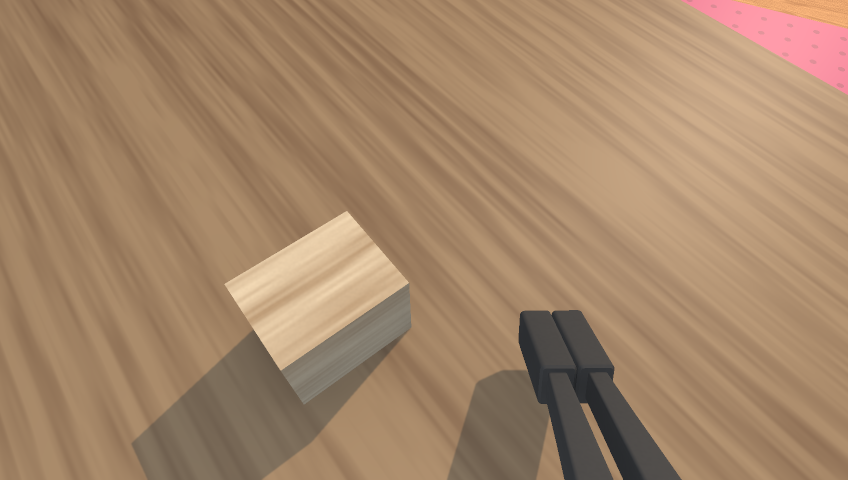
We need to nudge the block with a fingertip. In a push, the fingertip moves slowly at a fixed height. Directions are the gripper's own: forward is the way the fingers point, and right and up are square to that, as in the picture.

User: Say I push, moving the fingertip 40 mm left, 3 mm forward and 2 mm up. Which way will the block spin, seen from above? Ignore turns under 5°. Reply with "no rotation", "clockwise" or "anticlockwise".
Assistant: no rotation
